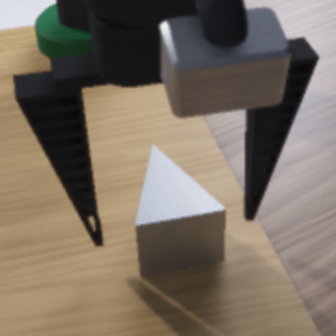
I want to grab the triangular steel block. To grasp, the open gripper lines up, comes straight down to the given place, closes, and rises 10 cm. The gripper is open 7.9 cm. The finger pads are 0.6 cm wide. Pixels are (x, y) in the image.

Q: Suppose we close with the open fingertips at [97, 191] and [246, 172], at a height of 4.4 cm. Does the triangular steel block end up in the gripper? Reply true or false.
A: false
